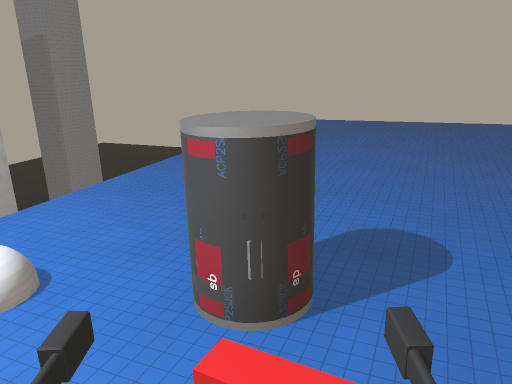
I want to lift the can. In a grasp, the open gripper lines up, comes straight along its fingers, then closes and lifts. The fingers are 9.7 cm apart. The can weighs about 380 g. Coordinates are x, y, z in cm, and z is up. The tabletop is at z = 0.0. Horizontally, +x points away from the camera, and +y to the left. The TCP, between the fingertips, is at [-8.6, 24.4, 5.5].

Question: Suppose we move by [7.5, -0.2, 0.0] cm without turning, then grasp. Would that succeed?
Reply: No

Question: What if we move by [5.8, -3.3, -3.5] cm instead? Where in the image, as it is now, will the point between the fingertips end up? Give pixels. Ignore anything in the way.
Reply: [313, 313]

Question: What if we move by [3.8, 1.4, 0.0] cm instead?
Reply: [207, 269]

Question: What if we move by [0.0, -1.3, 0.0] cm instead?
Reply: [276, 323]

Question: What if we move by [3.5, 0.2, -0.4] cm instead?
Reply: [235, 281]

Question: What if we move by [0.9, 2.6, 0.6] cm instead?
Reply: [163, 296]

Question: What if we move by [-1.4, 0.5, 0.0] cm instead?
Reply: [218, 351]

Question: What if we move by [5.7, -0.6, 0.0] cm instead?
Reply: [255, 250]
